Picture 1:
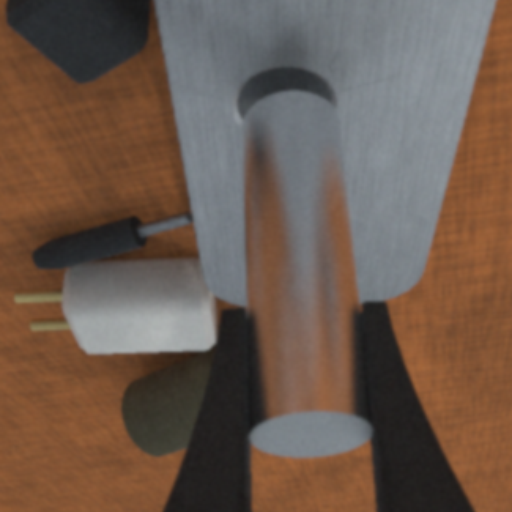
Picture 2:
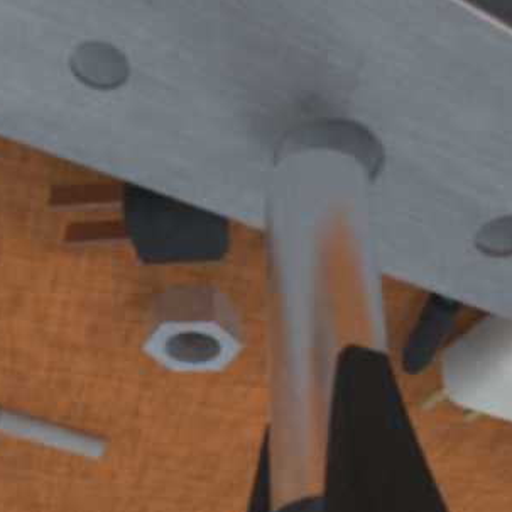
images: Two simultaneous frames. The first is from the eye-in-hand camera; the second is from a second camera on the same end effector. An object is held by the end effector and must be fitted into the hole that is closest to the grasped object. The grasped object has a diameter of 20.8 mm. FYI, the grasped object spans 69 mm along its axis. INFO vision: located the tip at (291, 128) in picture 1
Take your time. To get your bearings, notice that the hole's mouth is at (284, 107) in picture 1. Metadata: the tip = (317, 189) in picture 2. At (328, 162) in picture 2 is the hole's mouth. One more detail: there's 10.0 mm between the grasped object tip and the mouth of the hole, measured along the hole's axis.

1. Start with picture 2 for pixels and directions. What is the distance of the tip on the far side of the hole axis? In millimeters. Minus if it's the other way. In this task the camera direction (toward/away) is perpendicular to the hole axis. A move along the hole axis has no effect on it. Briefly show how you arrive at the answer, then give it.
Picture 2: tip at (317, 189), hole at (328, 162)
Picture 1: tip at (291, 128), hole at (284, 107)
Let g be the gap along the axis, d the offset away from picture 2's camera, and s the offset to the right in picture 2
s ≈ -2.7 mm
In picture 2 it looks 4.8 mm out along the axis: 0.7 g + 0.71 d + 0.01 s = 4.8
In picture 1 it looks 1.2 mm across the axis (right is positive): -0.84 d + 0.54 s = 1.2
Solving: g = 10.1 mm, d = -3.2 mm
Answer: -3.2
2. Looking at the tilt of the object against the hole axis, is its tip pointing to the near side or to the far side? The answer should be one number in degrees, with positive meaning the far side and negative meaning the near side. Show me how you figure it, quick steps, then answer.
If it were straight, the object would be seen about 46° from end-on
It's seen about 46° from end-on
Its rear end leans 46 - 46 = 0°
Answer: 0
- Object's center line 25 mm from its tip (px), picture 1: (297, 224)
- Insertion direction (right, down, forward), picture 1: [-0.04, -0.88, 0.47]
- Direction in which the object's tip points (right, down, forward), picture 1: [-0.04, -0.88, 0.47]
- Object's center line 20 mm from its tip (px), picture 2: (322, 270)
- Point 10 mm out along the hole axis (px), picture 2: (331, 199)
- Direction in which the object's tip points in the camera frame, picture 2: [-0.04, -0.88, 0.48]
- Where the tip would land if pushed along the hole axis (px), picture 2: (314, 152)
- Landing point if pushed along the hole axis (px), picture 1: (289, 93)
